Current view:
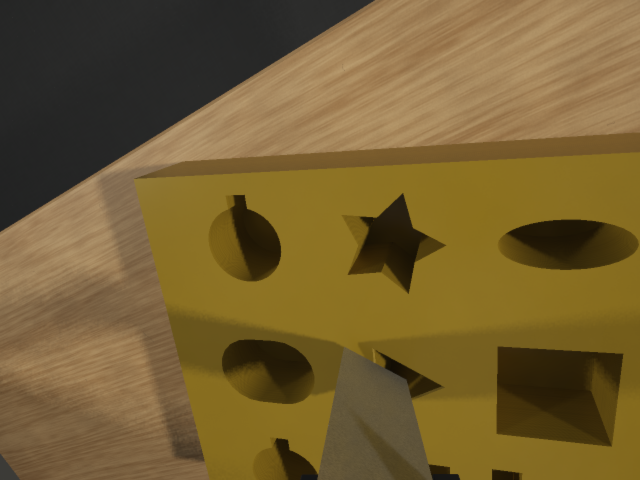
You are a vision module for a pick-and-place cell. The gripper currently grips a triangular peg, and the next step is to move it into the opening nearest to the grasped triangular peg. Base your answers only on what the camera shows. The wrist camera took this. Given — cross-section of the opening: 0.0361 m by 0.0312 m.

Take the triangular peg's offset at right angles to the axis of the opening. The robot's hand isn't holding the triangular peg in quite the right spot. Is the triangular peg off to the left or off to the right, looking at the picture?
It's off to the left.
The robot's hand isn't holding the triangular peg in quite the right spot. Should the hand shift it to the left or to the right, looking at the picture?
It should shift it to the right.
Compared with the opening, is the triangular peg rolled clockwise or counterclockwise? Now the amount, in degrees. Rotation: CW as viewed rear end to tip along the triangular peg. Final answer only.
0°
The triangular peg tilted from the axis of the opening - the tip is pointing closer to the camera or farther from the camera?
Farther
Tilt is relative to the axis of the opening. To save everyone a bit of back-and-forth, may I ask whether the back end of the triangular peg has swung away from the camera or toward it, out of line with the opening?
Toward
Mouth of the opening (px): [398, 383]
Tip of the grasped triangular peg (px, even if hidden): [365, 379]
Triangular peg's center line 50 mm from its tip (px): [365, 423]
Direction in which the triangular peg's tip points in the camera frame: [0.08, -0.02, 1.00]
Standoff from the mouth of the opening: 7 mm
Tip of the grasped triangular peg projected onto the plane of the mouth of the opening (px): [368, 370]
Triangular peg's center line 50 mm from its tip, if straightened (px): [339, 462]
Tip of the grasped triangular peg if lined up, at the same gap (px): [396, 392]
